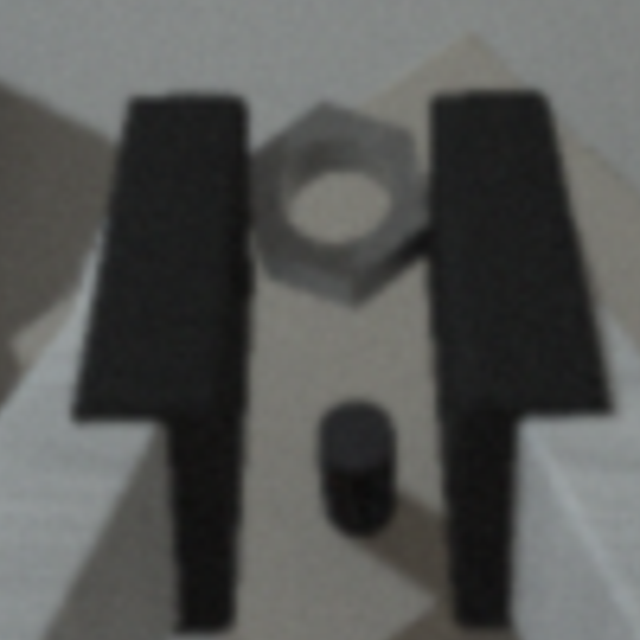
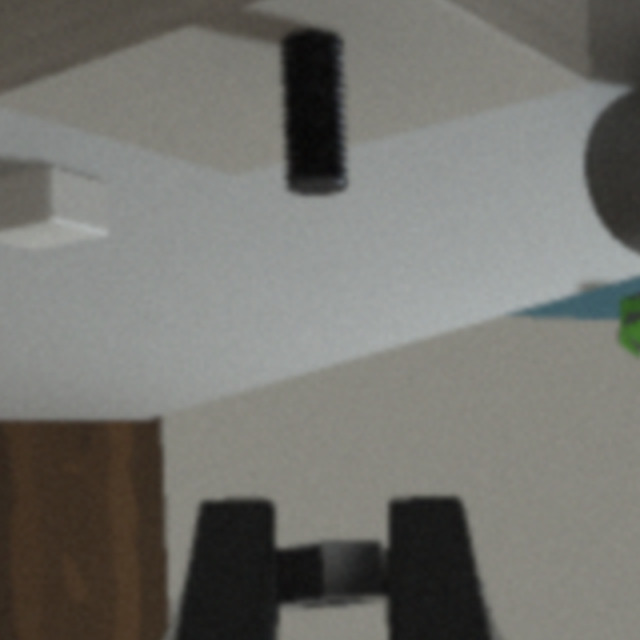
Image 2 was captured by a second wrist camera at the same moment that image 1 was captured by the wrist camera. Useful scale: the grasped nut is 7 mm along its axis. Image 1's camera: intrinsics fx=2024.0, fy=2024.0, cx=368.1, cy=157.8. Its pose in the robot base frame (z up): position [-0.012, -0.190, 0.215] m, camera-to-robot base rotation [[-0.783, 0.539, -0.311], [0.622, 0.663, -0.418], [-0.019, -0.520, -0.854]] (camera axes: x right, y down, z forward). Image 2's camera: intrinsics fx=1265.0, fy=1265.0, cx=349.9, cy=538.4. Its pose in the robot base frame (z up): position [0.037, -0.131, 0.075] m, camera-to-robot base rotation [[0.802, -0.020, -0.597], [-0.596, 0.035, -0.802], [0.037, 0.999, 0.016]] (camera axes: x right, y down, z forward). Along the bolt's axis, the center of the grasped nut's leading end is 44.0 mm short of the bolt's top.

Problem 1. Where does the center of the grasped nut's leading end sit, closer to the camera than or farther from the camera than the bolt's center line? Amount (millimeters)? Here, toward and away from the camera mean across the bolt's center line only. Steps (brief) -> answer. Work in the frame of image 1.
Image 1: leading end at (342, 221), bolt at (356, 434)
Image 2: leading end at (330, 547), bolt at (317, 188)
Let g be the gap along the axis, d the offset away from image 1's camera, and s the offset to the right in image 1
s ≈ -0.1 mm
In image 1 it looks 16.3 mm out along the axis: 0.4 g + 0.92 d = 16.3
In image 2 it looks 42.2 mm out along the axis: 0.97 g + 0.25 d + 0.01 s = 42.2
Solving: g = 43.9 mm, d = -1.3 mm
Answer: closer, 1.3 mm
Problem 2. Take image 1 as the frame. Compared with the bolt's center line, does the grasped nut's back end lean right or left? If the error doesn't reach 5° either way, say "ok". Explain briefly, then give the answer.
Leading end at (342, 221)
10 mm back along its center line: (332, 173)
If it were straight, that would be at (338, 154)
The difference has a component of 6.4 px left
At about 13.72 px/mm, that's 6.4 / 13.72 = 0.5 mm
Its back end leans asin(0.5 / 10) = 3° that way, so its leading end points right
Answer: ok
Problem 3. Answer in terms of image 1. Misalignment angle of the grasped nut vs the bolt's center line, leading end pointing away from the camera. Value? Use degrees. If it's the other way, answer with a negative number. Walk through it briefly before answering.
Leading end at (342, 221)
10 mm back along its center line: (332, 173)
If it were straight, that would be at (338, 154)
The difference has a component of 17.7 px closer to the camera
At about 11.73 px/mm, that's 17.7 / 11.73 = 1.5 mm
Its back end leans asin(1.5 / 10) = 9° that way, so its leading end points farther from the camera
Answer: 9
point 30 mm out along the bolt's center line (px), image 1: (347, 289)
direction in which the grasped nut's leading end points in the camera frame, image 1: [0.06, 0.38, 0.92]
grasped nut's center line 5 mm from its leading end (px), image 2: (333, 588)
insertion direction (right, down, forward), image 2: [-0.04, -1.00, -0.02]
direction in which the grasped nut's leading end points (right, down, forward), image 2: [-0.08, -0.99, 0.14]
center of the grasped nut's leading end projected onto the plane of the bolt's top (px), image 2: (317, 185)
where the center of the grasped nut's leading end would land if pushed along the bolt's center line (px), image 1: (356, 448)
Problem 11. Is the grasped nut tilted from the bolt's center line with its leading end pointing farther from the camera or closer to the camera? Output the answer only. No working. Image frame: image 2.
farther
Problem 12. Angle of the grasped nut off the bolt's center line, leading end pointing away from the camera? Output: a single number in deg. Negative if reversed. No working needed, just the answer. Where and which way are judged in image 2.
9
